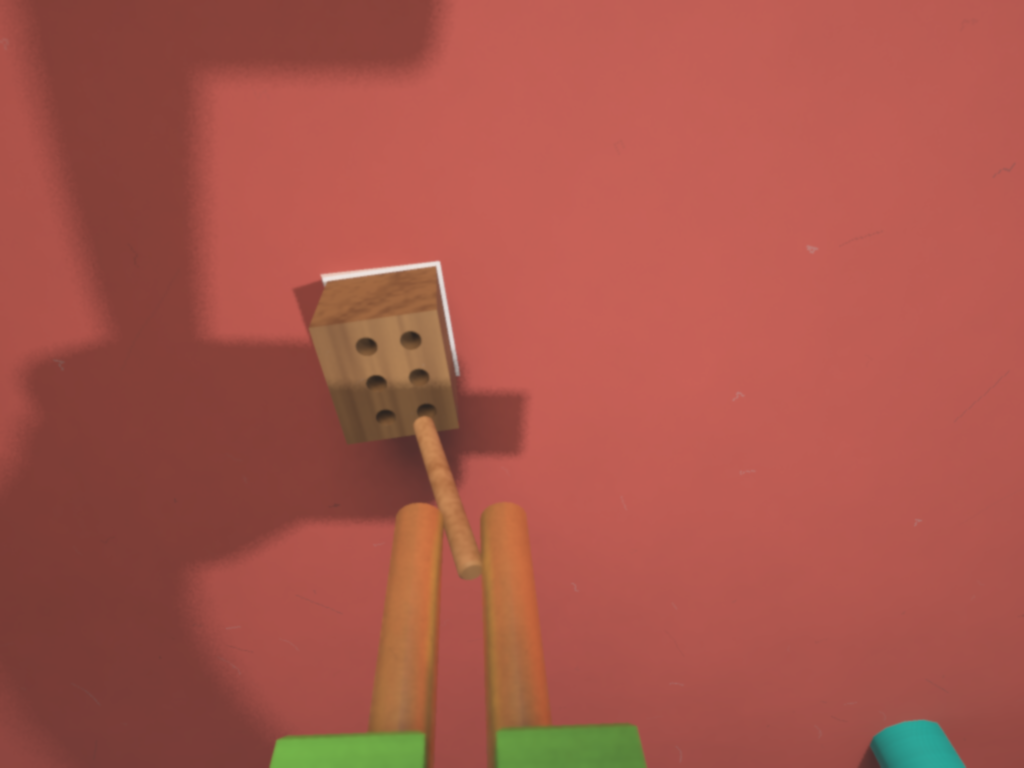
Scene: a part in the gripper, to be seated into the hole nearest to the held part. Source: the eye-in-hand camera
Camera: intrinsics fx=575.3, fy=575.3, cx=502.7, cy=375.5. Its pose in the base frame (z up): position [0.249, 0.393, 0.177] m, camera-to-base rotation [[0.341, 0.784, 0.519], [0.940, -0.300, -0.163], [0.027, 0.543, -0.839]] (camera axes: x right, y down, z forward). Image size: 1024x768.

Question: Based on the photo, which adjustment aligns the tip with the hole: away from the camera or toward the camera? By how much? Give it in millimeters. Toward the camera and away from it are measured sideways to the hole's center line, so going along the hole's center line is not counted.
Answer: Away, 3 mm
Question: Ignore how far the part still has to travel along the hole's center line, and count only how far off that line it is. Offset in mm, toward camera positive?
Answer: 3 mm
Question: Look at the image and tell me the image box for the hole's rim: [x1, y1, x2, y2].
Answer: [416, 403, 436, 419]
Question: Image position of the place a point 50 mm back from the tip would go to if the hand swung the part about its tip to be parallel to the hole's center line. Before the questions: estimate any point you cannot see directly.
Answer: (419, 562)
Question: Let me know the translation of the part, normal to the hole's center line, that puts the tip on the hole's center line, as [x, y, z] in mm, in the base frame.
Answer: [3.1, -0.4, 0.0]
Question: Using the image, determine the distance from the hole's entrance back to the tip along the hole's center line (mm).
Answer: 10 mm
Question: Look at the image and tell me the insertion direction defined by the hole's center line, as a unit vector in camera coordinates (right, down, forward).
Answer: [-0.10, -0.53, 0.84]
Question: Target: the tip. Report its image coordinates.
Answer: (423, 423)
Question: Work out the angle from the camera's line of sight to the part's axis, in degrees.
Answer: 38 deg
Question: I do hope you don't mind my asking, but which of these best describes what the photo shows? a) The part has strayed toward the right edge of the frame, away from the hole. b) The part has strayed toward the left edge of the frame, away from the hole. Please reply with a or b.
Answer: b
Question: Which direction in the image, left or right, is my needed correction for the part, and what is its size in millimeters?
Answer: Right, 1 mm
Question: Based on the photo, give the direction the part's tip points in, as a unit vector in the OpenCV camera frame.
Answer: [-0.30, -0.52, 0.80]
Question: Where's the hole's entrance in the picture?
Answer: (426, 411)
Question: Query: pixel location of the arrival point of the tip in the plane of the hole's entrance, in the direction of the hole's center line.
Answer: (423, 403)
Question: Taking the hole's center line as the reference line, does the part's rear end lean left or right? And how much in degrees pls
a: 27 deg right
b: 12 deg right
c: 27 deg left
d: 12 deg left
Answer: b
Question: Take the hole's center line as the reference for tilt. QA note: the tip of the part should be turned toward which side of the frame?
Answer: Right
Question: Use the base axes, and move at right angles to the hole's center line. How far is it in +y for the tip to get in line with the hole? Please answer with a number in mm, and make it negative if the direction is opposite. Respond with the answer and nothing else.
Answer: 0
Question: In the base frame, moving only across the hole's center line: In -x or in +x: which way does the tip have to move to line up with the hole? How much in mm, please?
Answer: +x, 3 mm
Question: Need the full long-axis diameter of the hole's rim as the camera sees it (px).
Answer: 20 px
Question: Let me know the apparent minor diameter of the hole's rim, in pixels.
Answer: 16 px
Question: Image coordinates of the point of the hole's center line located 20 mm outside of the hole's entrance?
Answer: (425, 453)
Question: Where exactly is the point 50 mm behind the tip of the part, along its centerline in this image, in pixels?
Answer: (466, 555)
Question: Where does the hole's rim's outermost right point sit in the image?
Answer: (436, 411)
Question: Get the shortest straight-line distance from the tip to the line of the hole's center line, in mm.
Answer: 3 mm
